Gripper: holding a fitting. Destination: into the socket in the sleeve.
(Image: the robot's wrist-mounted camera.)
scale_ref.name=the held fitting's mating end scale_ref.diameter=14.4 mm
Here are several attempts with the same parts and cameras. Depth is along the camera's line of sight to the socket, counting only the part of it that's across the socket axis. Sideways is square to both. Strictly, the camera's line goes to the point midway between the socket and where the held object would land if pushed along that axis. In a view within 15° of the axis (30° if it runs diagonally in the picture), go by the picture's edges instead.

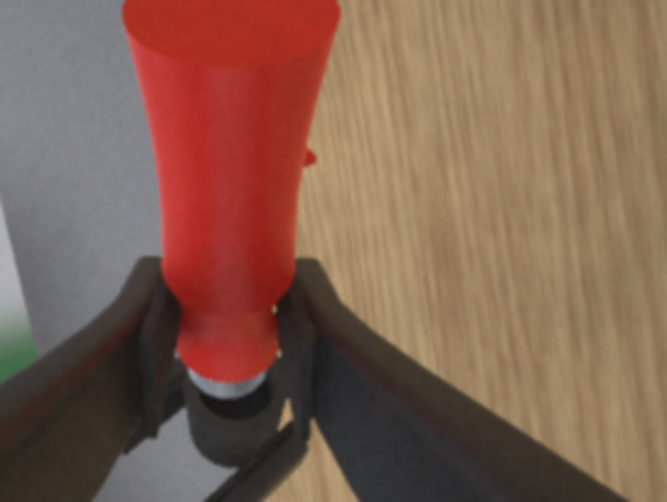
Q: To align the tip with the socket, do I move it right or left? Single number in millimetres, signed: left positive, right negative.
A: -2
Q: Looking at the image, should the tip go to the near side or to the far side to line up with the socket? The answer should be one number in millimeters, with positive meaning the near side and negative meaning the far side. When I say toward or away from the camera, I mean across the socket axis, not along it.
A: -1
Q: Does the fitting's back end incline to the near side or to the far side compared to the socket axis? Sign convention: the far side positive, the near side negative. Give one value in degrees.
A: 1
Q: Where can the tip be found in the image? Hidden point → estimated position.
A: x=227, y=361

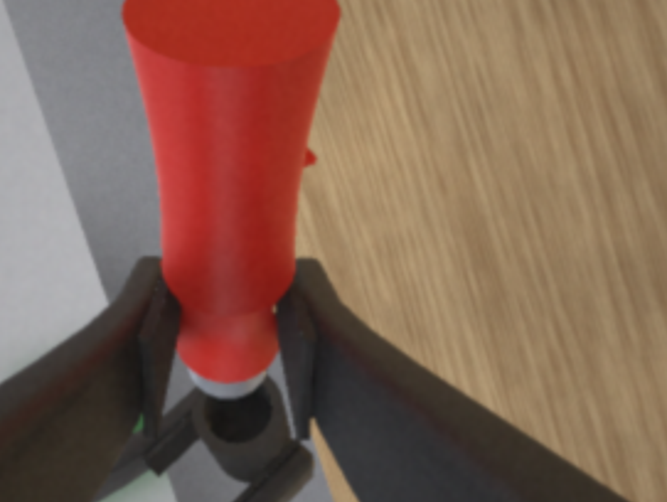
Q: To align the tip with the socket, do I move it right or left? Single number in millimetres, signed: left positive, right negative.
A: 2
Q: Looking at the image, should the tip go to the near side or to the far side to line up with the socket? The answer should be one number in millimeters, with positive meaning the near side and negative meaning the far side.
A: -2
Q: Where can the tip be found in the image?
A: x=227, y=361

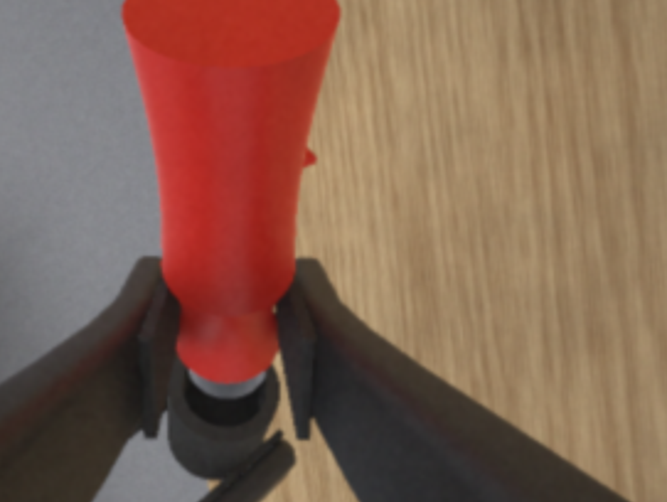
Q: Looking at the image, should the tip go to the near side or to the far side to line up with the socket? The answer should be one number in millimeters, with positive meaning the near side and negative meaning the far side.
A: 3
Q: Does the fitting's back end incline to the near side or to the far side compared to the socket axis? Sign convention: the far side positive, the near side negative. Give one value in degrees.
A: -2
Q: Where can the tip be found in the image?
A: x=227, y=361

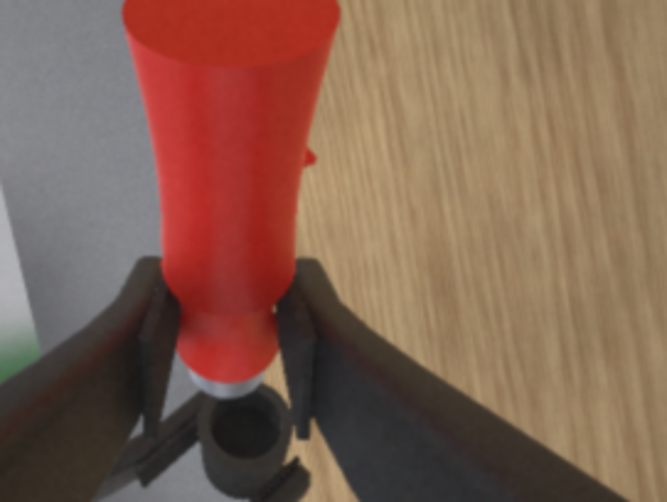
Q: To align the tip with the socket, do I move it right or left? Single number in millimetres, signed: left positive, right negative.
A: -4
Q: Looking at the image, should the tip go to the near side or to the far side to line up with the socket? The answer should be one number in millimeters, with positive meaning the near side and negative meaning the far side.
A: 1
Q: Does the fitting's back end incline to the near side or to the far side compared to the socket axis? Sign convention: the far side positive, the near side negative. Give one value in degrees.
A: 0
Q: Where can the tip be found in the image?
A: x=227, y=361

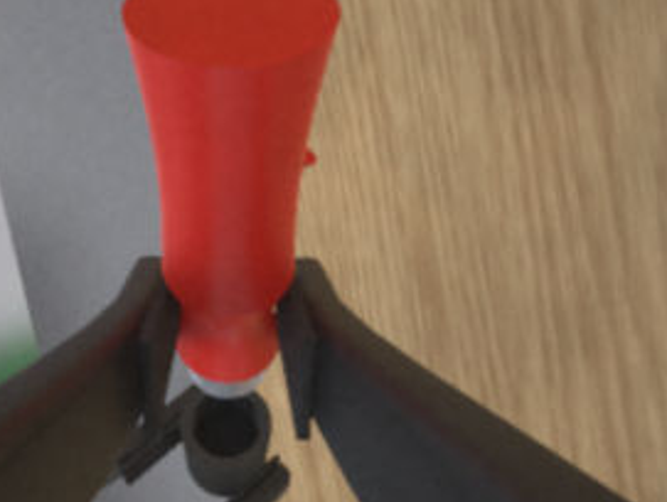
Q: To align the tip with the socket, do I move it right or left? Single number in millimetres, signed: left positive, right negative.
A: 0
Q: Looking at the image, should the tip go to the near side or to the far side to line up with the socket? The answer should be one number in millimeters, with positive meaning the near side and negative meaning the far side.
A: 0
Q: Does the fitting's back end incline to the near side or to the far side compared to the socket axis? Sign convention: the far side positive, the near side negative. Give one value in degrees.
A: 0
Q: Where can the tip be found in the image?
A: x=227, y=361

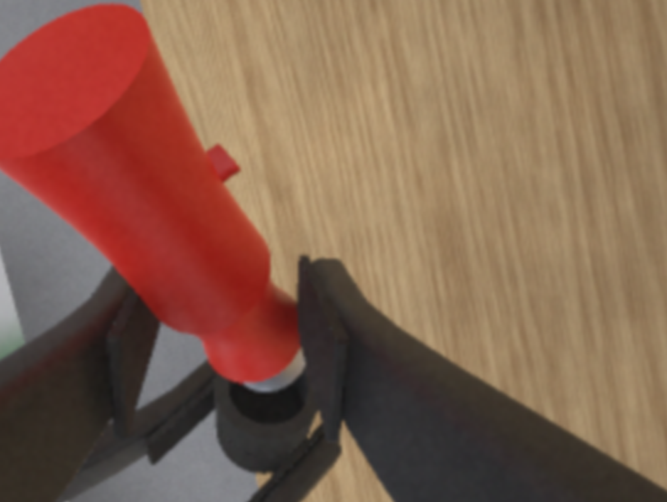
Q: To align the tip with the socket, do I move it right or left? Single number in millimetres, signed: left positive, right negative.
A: -1
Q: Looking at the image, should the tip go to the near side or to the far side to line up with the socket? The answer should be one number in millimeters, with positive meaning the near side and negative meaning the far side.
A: 2
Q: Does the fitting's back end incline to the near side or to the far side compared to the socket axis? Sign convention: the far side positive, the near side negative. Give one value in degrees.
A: -9
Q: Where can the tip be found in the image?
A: x=269, y=353

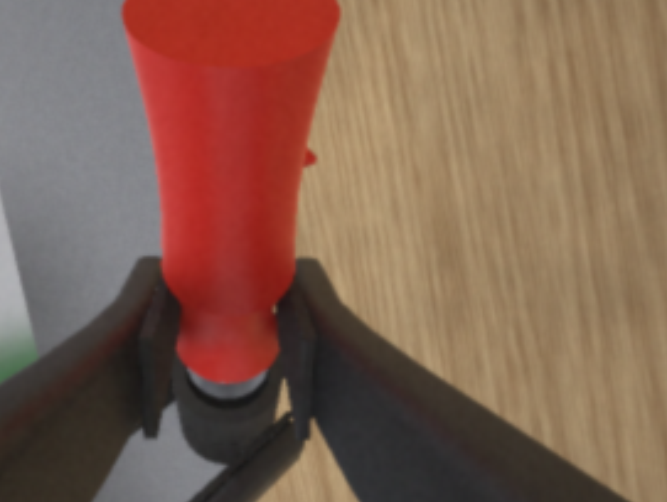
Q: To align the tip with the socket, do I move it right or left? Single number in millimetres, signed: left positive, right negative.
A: 0
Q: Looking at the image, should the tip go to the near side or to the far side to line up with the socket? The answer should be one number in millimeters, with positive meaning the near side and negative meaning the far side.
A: 0
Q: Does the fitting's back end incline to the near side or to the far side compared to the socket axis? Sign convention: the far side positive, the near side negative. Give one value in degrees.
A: 0
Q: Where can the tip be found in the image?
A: x=227, y=361

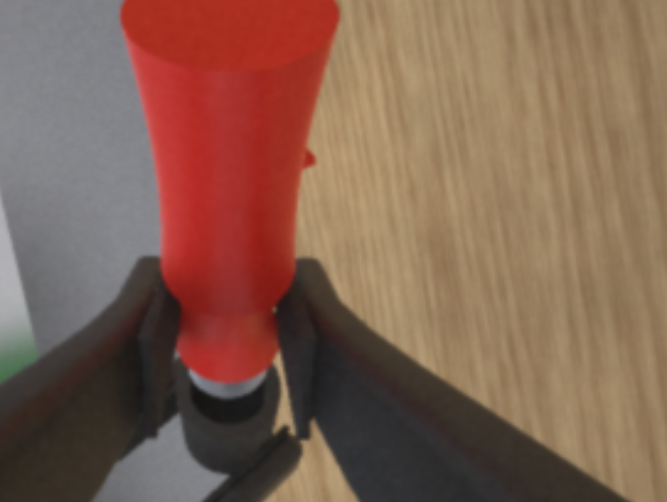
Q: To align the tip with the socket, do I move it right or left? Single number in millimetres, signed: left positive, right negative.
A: 0
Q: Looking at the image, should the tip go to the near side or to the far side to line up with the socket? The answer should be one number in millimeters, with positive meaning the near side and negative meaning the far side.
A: 0
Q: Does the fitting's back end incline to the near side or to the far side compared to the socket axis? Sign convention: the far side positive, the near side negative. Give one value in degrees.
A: 0
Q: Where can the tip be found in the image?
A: x=227, y=361
